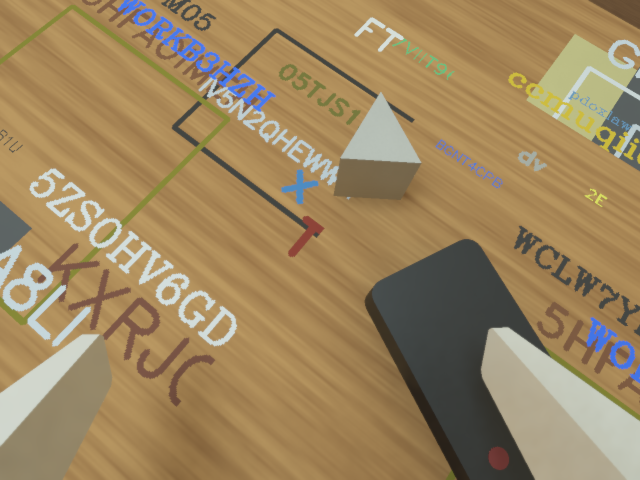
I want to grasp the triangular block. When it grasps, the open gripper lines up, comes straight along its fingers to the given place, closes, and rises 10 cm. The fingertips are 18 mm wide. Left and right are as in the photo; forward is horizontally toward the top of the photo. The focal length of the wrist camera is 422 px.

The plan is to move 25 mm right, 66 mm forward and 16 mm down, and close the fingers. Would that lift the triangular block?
No

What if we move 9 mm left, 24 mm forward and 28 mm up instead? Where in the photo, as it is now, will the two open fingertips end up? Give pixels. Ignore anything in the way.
(36, 247) and (485, 244)
